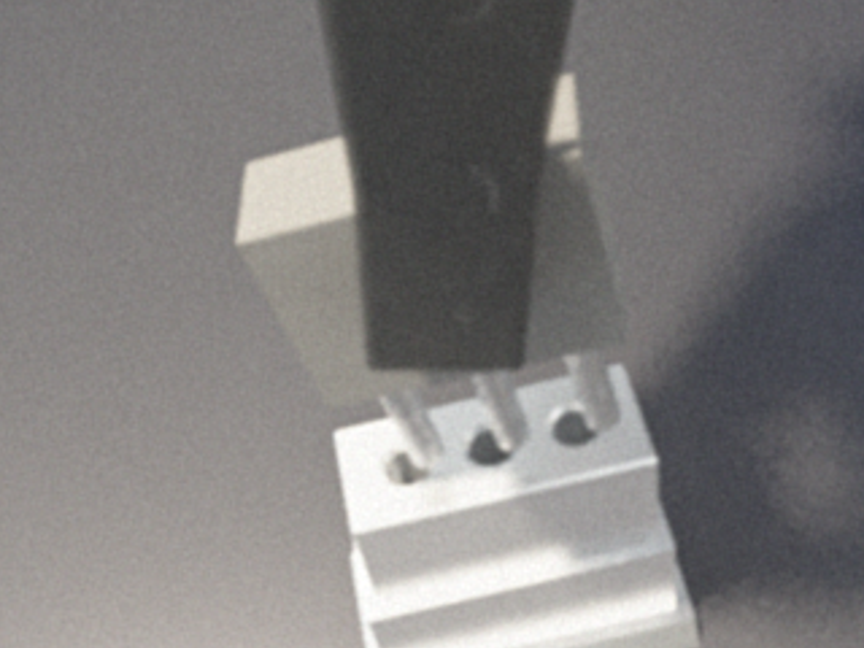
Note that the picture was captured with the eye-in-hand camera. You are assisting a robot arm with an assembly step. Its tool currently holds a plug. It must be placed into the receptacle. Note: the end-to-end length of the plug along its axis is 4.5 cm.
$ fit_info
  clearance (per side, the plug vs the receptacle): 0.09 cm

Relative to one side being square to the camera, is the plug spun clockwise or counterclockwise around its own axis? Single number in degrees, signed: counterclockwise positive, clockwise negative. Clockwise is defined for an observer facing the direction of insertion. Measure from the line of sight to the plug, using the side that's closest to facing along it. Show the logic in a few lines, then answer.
Across its tip, its midline runs from (412, 456) to (619, 413)
Square to the camera, that would run from (415, 476) to (614, 393)
So it's rolled about 15° clockwise
So: -15
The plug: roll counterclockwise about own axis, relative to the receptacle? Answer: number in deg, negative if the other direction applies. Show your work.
Across its tip, its midline runs from (412, 456) to (619, 413)
Matched to the receptacle, that would run from (414, 470) to (616, 399)
So it's rolled about 10° clockwise
So: -10
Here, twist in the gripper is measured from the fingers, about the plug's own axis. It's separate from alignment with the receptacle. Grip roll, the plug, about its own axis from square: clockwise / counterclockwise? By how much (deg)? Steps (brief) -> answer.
Across its tip, its midline runs from (412, 456) to (619, 413)
Square in the fingers, that would run from (412, 456) to (619, 413)
So it's rolled about 0°
So: 0°
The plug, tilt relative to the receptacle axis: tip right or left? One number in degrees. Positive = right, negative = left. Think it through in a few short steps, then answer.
Tip at (514, 435)
10 mm back along its center line: (493, 384)
If it were straight, that would be at (505, 384)
The difference has a component of 12.2 px left
At about 7.95 px/mm, that's 12.2 / 7.95 = 1.5 mm
Its rear end leans asin(1.5 / 10) = 9° that way, so its tip points right
So: +9
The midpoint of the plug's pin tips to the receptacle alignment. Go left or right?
left
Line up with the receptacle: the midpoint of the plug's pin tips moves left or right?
left
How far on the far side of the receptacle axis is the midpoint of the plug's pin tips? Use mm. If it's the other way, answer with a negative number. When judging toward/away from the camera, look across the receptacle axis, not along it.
-4.6
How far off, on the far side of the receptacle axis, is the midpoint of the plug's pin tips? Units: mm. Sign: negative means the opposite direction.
-4.6
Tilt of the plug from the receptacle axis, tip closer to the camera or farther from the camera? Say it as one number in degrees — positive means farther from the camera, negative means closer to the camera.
-3
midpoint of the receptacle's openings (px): (490, 444)
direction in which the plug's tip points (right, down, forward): [0.30, 0.51, 0.80]
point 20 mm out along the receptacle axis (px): (471, 343)
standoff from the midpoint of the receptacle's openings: 6.5 mm
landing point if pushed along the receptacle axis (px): (518, 466)
